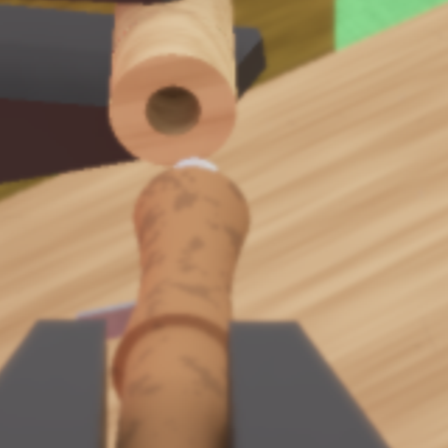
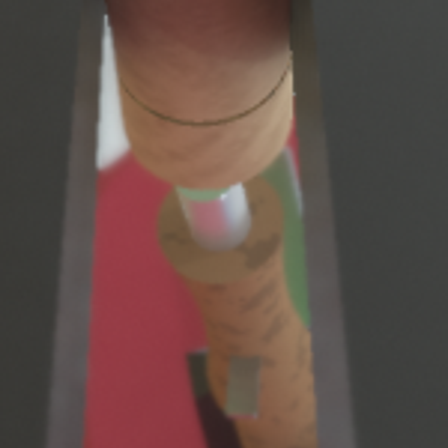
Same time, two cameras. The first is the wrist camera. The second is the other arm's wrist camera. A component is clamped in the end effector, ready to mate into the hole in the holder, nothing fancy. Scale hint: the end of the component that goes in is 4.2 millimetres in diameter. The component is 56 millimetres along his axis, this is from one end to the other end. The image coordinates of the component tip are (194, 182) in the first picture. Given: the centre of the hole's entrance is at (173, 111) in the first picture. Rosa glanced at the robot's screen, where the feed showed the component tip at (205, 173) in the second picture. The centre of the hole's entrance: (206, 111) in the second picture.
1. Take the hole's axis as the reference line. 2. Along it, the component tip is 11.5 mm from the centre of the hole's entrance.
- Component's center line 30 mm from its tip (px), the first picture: (179, 365)
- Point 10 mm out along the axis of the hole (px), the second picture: (211, 186)
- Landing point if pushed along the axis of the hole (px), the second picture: (198, 87)
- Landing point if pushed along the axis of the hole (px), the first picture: (193, 113)
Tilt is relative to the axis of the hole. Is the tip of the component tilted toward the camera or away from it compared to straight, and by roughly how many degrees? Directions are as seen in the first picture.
Away from the camera, 6°
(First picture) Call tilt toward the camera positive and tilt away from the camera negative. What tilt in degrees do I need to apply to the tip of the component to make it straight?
+6°
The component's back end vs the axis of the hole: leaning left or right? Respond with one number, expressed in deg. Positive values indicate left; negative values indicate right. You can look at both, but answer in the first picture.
2
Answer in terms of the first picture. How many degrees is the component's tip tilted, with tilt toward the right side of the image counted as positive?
2°
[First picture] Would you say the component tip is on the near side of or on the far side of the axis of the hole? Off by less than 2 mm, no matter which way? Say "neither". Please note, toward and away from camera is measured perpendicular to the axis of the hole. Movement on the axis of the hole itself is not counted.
neither
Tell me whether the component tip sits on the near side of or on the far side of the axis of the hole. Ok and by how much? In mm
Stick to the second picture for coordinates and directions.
Far side, 1.7 mm
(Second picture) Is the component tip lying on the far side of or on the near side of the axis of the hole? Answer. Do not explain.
Far side
